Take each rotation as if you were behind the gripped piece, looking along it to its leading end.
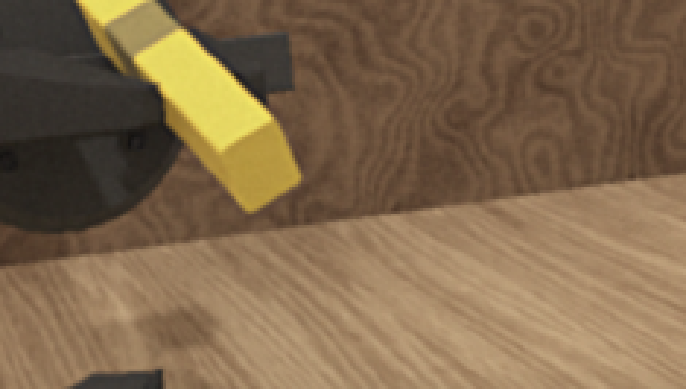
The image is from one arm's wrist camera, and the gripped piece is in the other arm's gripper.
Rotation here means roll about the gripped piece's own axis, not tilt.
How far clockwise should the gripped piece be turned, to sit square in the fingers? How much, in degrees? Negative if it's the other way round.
-26

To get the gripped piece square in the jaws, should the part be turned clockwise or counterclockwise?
Counterclockwise
